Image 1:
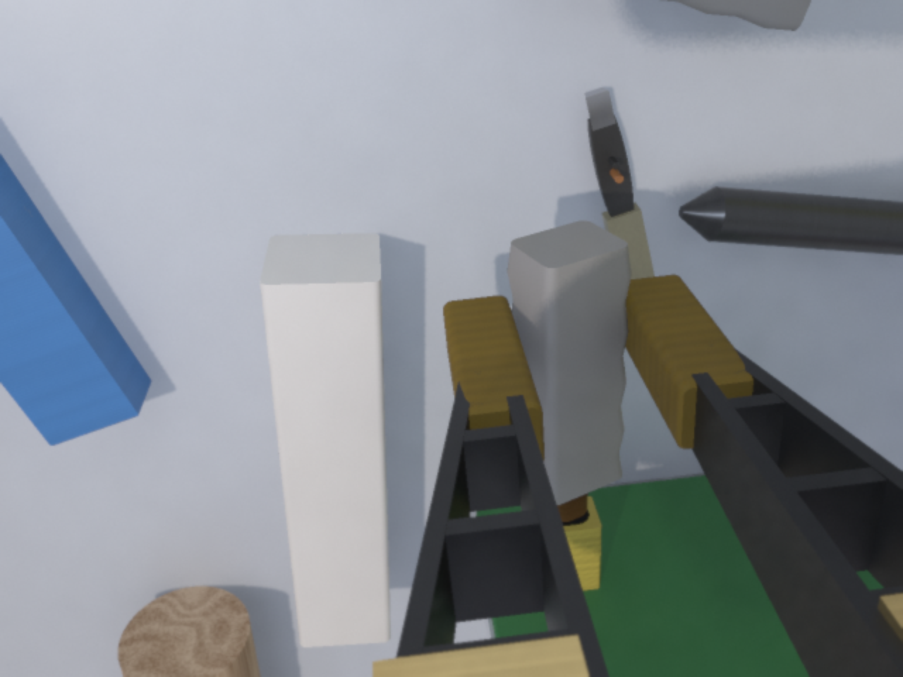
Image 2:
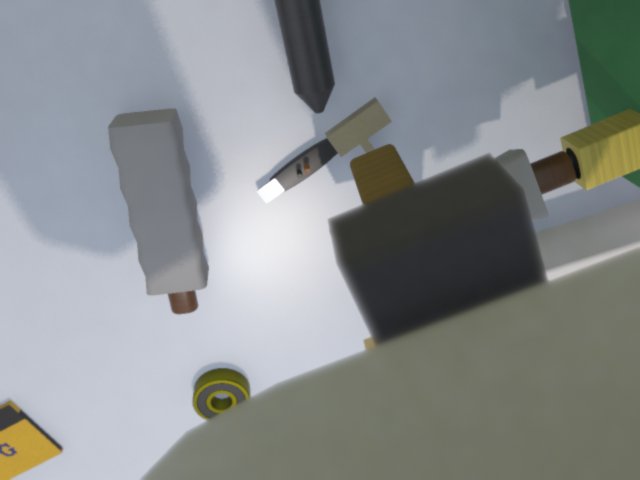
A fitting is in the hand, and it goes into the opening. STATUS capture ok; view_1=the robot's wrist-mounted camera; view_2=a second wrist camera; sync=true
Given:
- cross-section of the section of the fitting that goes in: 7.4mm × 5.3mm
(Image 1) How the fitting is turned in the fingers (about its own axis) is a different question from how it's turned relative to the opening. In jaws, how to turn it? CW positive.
+22°
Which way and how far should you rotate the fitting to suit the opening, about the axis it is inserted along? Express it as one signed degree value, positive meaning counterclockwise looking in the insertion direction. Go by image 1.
-21°
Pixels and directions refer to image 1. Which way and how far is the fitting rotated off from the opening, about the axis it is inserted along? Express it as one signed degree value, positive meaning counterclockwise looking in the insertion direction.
+21°
